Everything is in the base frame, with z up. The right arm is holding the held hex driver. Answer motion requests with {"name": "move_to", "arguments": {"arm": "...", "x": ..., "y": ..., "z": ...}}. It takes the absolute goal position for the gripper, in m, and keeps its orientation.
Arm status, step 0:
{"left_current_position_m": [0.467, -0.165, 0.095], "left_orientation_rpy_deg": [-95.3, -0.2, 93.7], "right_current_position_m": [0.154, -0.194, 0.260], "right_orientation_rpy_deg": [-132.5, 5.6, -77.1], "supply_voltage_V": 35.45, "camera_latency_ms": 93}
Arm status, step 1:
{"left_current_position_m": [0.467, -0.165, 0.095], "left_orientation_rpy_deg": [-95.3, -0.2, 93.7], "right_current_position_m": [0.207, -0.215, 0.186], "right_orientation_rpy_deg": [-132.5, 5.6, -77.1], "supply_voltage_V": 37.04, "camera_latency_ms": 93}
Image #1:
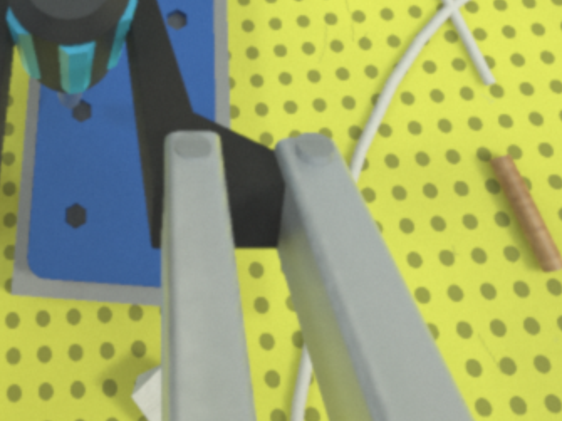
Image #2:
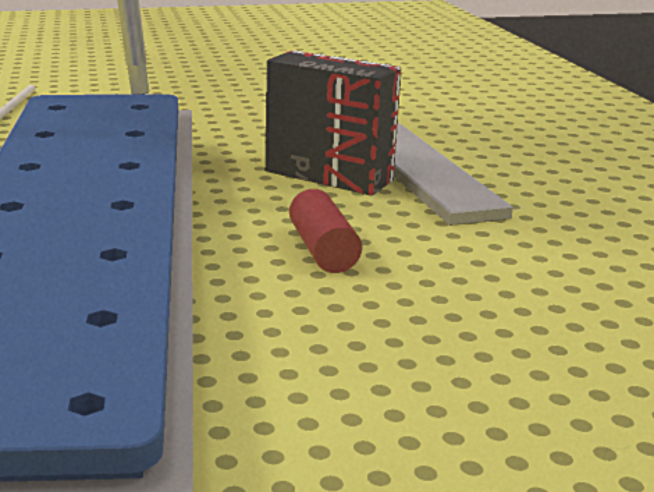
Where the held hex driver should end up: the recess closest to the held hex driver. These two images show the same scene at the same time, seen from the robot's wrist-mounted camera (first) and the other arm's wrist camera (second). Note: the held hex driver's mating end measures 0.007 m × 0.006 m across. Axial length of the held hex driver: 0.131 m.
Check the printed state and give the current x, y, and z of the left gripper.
[0.467, -0.165, 0.095]
